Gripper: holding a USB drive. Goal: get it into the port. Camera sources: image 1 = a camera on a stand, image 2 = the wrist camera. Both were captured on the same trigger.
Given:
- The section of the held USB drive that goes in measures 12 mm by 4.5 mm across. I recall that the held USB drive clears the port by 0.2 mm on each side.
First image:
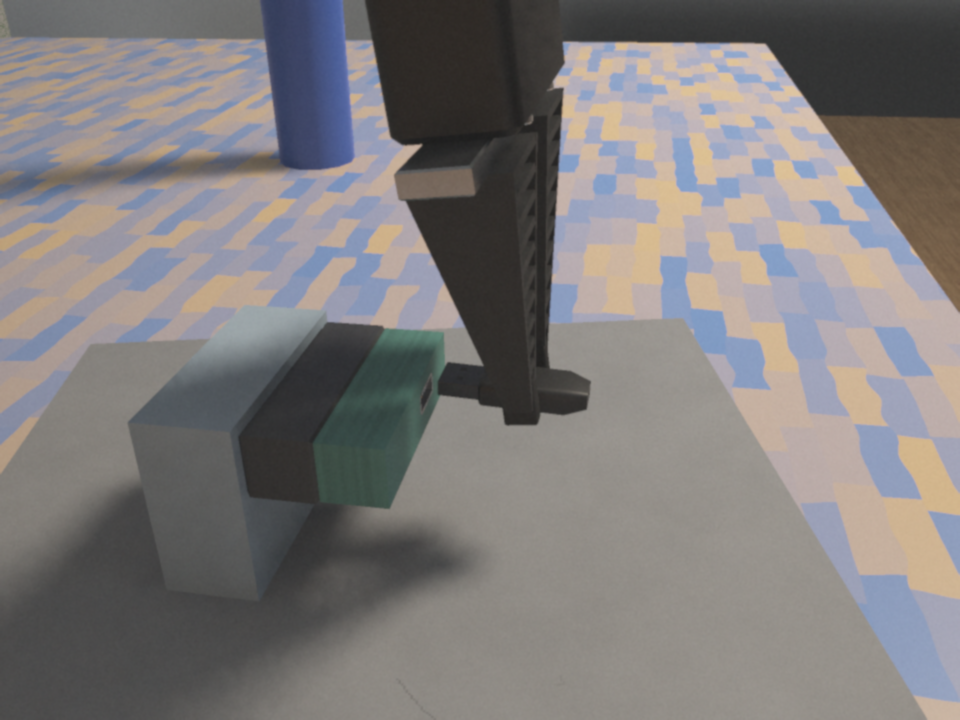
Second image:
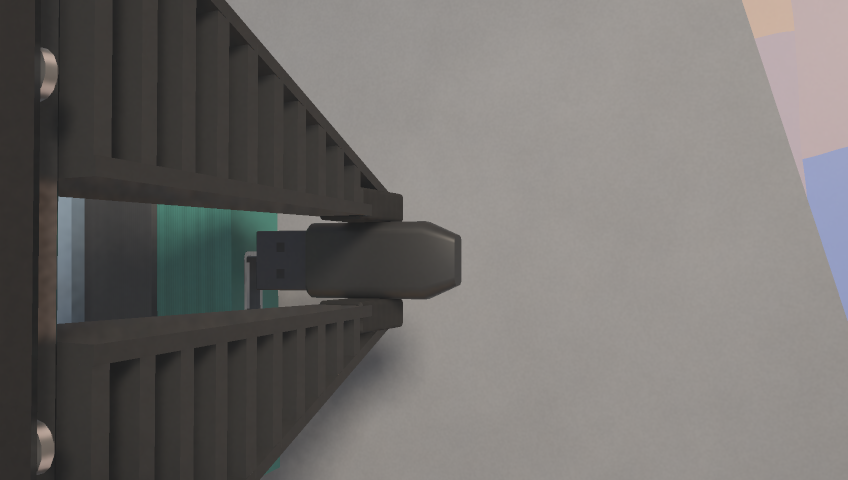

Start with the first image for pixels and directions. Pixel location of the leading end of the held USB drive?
[442, 378]
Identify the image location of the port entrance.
[426, 393]
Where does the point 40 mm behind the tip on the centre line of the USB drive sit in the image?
[581, 394]
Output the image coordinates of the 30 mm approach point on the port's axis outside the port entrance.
[531, 402]
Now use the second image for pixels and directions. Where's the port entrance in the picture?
[253, 285]
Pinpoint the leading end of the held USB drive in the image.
[261, 260]
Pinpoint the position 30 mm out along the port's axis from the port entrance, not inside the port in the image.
[384, 283]
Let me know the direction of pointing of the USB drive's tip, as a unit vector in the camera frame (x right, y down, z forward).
[-0.95, 0.01, 0.30]
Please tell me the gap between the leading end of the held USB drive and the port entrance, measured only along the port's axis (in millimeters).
3.5 mm
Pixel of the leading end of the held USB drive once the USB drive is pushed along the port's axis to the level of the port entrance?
[246, 260]
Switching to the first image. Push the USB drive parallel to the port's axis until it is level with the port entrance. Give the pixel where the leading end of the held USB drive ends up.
[430, 377]
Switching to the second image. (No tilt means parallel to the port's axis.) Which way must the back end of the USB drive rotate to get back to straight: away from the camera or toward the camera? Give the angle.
Toward the camera, 2°
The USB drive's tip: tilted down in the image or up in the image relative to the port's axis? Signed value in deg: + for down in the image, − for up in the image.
-1
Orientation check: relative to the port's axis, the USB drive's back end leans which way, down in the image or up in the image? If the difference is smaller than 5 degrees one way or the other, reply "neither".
neither
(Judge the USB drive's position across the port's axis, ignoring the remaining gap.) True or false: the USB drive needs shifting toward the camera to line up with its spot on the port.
False
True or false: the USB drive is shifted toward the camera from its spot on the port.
True
